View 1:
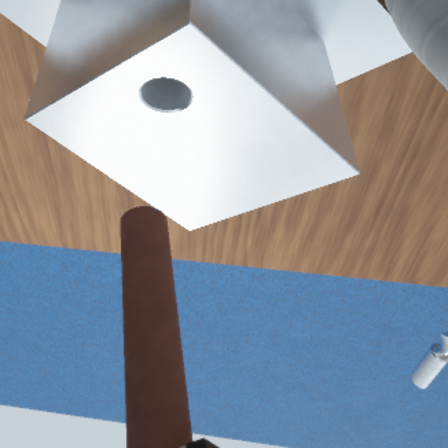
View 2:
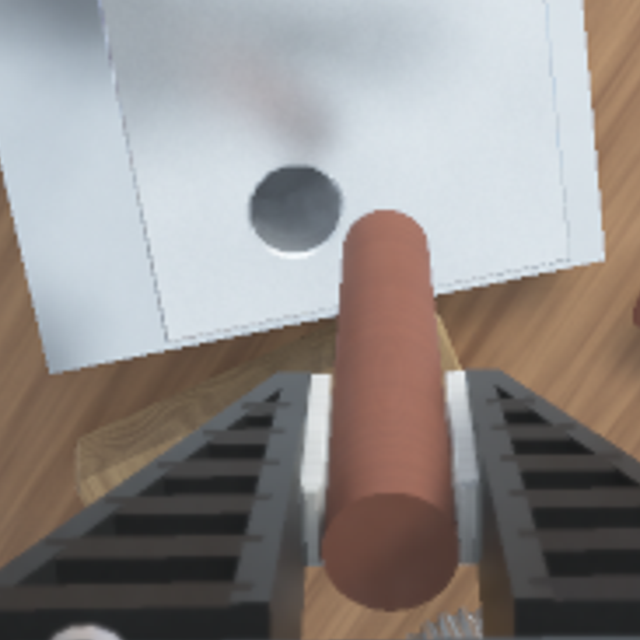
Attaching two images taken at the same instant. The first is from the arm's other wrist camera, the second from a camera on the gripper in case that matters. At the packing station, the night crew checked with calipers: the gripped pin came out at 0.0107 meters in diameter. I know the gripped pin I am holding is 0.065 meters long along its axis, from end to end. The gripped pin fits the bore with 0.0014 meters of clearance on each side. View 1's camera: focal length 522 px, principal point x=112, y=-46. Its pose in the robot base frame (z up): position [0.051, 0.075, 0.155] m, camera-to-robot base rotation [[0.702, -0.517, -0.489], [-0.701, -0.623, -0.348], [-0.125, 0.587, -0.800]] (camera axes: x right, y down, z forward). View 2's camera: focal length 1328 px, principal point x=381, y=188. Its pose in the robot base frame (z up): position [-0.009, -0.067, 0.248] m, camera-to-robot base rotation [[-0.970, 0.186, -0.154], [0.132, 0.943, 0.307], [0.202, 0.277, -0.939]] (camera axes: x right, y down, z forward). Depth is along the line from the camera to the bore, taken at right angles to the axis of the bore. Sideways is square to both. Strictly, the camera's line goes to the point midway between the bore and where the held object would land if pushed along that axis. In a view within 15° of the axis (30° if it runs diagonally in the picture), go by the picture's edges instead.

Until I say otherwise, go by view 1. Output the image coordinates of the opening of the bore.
x=165, y=95
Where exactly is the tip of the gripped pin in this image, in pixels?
x=143, y=221
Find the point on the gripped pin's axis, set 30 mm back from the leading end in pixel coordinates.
x=155, y=377
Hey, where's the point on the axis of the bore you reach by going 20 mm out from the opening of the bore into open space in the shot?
x=162, y=164
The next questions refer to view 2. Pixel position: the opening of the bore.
x=296, y=210
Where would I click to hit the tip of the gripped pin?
x=385, y=250
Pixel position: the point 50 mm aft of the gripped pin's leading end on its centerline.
x=389, y=453
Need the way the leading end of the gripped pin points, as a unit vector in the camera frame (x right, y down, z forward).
[0.00, -0.32, 0.95]
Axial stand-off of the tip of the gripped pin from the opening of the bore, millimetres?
30.3 mm
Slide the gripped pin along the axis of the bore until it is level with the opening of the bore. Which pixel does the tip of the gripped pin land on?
x=343, y=183
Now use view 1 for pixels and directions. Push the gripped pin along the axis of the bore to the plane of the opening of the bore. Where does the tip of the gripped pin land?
x=152, y=111
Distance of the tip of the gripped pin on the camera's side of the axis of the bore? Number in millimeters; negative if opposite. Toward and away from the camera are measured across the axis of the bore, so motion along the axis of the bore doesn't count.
-7.2
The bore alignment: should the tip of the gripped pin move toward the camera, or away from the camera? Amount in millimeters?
Toward, 7.2 mm
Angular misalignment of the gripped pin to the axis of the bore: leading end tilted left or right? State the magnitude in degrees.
Left, 8 degrees
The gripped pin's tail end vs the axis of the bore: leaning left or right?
Right
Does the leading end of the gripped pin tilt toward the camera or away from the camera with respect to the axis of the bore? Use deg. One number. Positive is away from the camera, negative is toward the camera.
+9
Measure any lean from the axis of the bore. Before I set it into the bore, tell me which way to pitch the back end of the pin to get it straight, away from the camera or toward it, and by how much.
Away from the camera by 9°
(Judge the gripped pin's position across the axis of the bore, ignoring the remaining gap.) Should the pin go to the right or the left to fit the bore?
It should go to the right.
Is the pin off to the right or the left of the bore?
It's off to the left.
